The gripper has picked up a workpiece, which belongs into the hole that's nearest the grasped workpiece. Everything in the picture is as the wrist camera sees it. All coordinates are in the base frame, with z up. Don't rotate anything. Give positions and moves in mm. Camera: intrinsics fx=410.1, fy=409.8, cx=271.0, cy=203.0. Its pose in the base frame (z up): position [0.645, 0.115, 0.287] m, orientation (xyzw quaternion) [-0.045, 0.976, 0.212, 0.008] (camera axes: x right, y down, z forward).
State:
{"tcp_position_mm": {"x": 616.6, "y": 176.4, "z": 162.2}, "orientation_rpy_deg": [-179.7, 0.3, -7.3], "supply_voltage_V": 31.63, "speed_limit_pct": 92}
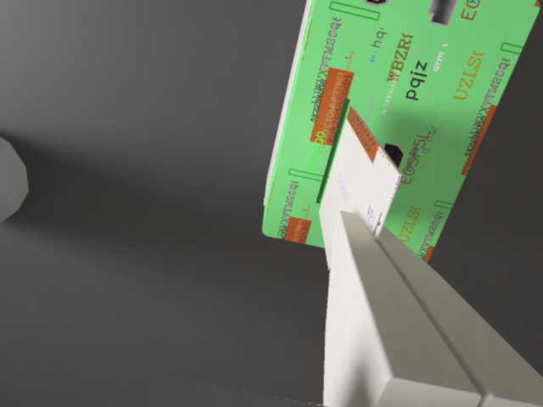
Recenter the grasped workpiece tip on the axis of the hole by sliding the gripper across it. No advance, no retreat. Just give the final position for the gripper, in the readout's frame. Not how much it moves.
{"x": 616.7, "y": 176.3, "z": 162.2}
